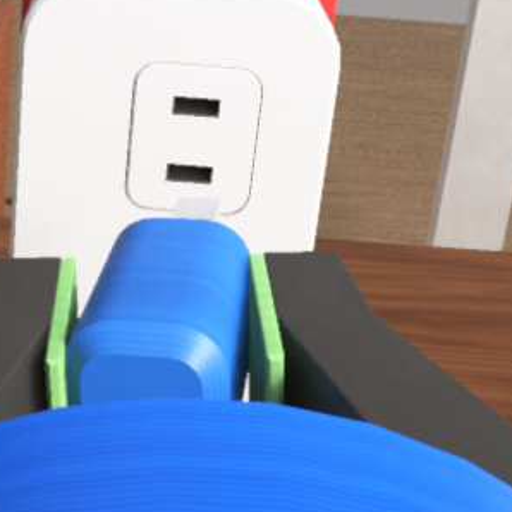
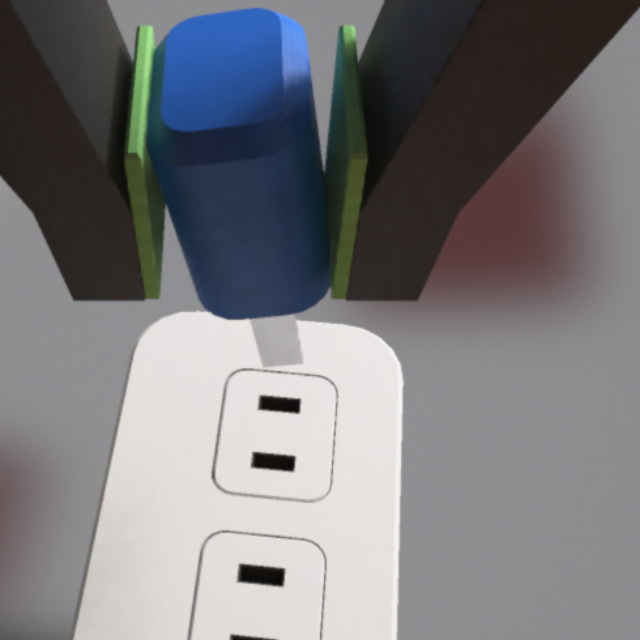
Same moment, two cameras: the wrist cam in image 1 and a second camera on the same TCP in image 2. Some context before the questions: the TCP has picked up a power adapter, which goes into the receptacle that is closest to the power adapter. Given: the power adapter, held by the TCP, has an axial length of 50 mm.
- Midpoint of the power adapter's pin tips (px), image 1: (200, 240)
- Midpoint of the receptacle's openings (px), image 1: (192, 140)
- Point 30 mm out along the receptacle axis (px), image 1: (199, 210)
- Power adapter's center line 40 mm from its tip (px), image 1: (157, 383)
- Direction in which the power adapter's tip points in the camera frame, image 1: [0.18, -0.34, 0.92]
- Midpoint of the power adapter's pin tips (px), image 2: (282, 329)
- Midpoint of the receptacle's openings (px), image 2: (276, 432)
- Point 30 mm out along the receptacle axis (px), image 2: (281, 344)
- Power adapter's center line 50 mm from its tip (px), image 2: (223, 70)
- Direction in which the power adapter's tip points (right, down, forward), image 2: [0.17, 0.54, 0.83]
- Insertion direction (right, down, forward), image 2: [0.00, 0.53, 0.85]
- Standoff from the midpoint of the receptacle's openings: 36.8 mm
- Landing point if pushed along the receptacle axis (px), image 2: (276, 440)
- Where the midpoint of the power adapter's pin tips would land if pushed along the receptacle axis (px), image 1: (192, 150)
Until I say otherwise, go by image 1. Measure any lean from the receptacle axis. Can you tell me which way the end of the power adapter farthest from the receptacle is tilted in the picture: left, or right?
Left
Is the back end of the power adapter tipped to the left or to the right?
left
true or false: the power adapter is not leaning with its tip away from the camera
false
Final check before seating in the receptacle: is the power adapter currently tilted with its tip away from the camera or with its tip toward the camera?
It is tilted with its tip 2° away from the camera.
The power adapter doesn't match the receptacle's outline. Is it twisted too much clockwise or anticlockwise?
anticlockwise
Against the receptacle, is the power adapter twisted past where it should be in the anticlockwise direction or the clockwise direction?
anticlockwise
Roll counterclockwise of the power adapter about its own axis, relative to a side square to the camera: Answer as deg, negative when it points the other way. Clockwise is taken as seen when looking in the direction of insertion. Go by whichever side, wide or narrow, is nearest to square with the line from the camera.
16
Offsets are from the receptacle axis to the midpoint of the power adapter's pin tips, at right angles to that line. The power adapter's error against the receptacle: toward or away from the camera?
Away
